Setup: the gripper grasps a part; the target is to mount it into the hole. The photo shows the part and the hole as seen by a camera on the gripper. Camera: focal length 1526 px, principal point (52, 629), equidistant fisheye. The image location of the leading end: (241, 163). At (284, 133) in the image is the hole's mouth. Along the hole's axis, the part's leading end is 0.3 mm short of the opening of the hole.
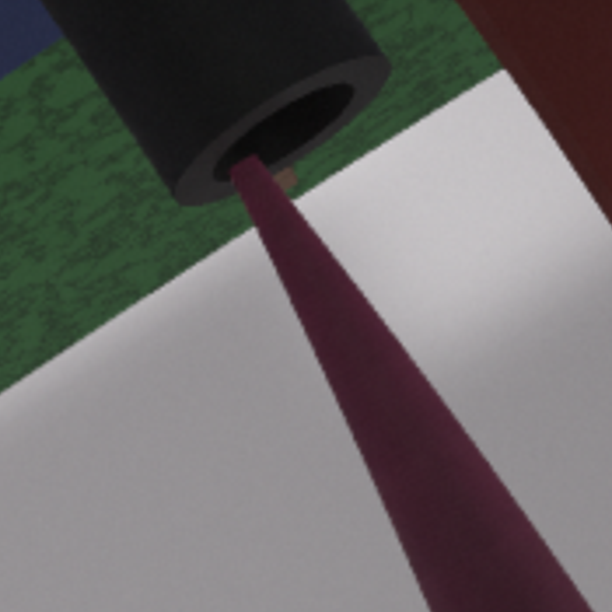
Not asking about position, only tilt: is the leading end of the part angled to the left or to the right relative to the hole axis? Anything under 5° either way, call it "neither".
neither

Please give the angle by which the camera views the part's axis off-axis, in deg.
82.0

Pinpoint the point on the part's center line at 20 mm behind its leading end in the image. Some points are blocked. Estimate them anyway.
(392, 410)

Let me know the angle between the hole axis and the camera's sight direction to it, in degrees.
74.9

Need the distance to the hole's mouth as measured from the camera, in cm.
10.8 cm

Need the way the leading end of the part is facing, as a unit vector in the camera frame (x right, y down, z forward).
[-0.52, -0.85, -0.06]

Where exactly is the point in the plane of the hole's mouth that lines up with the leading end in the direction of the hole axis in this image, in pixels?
(239, 160)

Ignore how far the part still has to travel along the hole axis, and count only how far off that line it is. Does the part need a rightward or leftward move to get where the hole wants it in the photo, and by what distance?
Rightward, 3.6 mm

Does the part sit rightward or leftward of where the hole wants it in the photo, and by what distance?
Leftward, 3.6 mm

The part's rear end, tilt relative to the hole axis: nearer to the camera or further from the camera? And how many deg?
6.9° further

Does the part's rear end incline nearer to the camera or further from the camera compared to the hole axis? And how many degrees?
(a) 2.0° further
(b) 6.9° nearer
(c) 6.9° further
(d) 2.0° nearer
c

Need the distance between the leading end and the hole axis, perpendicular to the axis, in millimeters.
3.7
